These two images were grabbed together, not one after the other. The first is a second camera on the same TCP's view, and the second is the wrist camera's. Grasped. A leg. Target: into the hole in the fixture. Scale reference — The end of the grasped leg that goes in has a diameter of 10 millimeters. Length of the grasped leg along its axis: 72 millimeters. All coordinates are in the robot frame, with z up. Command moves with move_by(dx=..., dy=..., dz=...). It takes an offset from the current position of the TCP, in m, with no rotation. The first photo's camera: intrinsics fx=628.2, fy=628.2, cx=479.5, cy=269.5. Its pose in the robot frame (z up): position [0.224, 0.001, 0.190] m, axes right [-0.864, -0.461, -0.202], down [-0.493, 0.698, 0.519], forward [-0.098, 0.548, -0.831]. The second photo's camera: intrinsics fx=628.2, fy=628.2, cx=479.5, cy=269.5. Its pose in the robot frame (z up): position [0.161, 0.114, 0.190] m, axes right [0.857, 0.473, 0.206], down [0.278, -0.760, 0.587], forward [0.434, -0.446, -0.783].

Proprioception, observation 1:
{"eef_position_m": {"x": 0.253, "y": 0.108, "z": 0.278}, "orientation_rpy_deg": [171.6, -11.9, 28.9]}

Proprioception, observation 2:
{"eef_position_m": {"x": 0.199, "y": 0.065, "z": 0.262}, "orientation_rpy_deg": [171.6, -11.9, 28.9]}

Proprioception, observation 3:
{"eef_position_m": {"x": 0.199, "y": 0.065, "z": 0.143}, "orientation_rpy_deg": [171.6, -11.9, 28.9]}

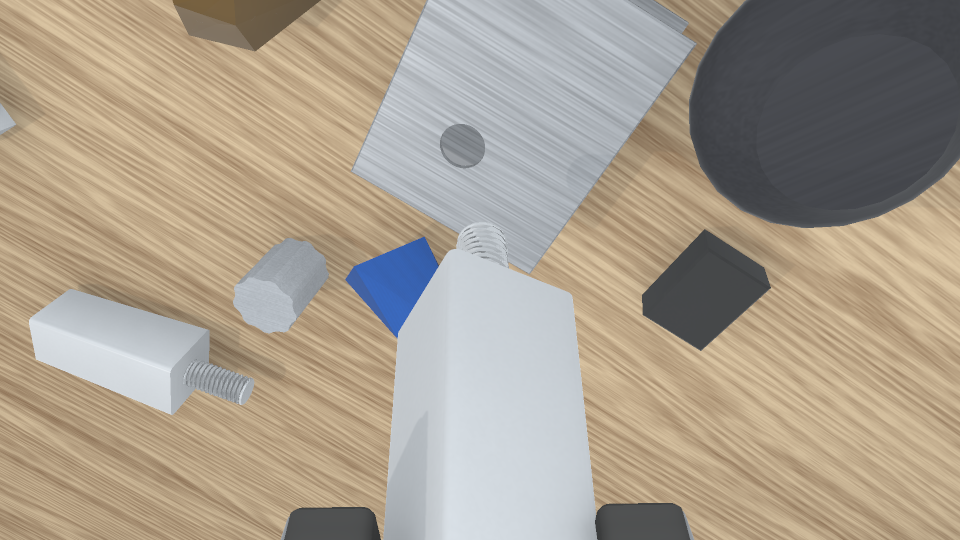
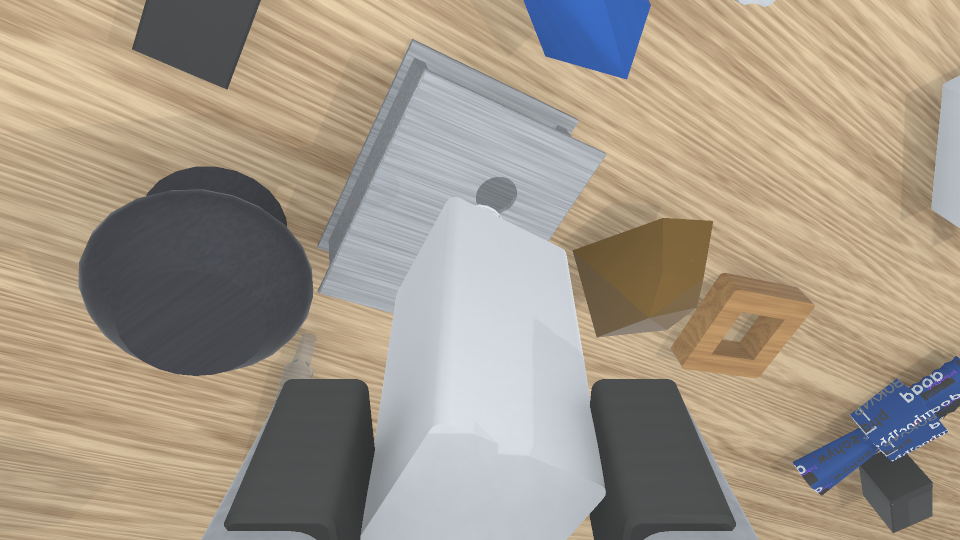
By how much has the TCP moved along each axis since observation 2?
{"x": 0.000, "y": 0.000, "z": -0.119}
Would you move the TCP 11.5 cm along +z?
move_by(dx=0.000, dy=0.000, dz=0.115)
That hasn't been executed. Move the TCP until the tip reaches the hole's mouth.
move_by(dx=0.013, dy=-0.003, dz=-0.026)
